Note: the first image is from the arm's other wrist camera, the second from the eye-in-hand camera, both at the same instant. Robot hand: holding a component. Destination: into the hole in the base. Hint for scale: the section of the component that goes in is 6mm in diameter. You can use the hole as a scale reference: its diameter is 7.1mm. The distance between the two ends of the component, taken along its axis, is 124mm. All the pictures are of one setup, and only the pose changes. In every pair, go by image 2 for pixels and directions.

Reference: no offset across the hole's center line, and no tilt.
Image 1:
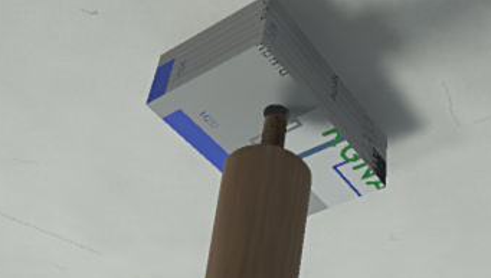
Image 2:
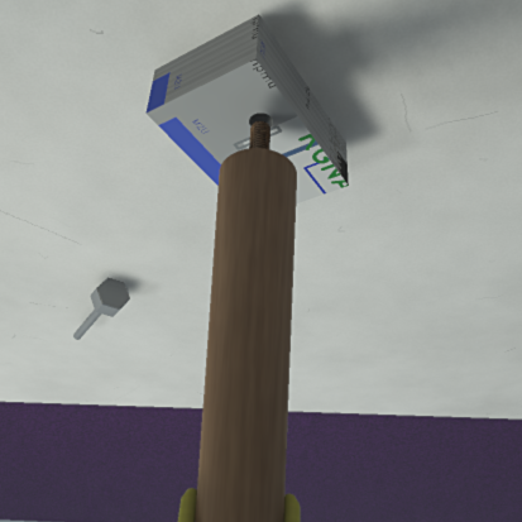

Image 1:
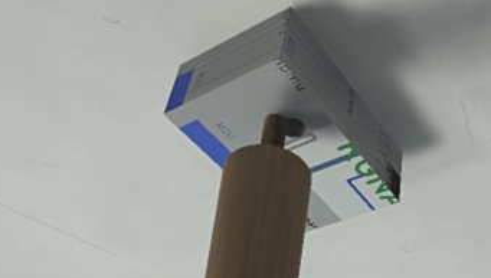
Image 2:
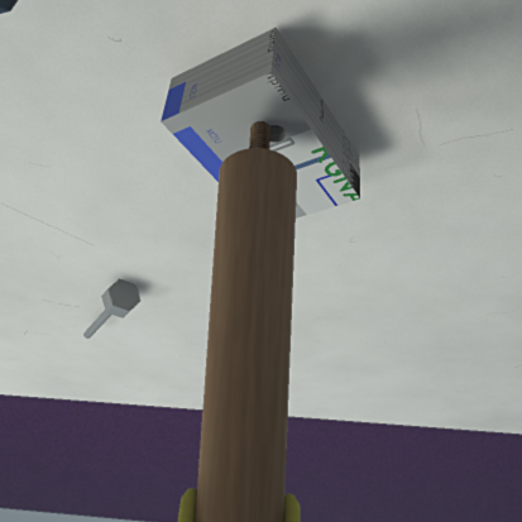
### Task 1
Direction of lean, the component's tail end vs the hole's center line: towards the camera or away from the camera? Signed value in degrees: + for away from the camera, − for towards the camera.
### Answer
-0.1
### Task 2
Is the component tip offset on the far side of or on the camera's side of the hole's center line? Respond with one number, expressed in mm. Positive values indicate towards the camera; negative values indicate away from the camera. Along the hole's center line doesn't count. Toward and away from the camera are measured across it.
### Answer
2.4
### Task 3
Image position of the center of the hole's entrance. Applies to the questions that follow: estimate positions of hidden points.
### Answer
(274, 133)
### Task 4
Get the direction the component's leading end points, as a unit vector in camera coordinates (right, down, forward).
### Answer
[0.05, -0.83, 0.55]

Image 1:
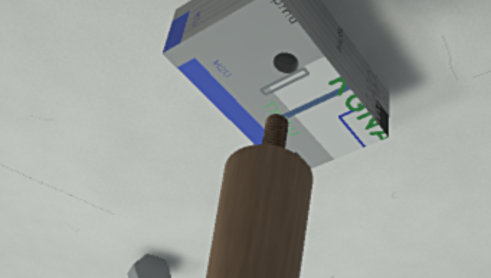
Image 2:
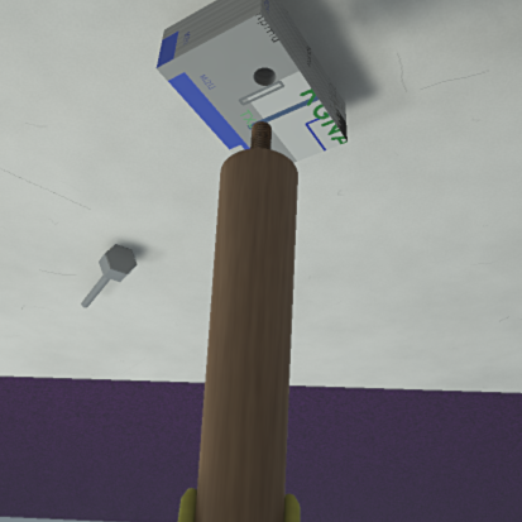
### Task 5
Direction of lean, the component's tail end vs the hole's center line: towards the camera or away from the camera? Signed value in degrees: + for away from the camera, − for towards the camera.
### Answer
0.0
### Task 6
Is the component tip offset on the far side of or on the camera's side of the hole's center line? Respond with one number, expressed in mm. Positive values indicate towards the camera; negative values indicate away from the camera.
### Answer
-0.4
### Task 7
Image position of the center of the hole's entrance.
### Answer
(264, 76)
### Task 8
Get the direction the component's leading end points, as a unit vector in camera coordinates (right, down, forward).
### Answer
[0.05, -0.83, 0.55]
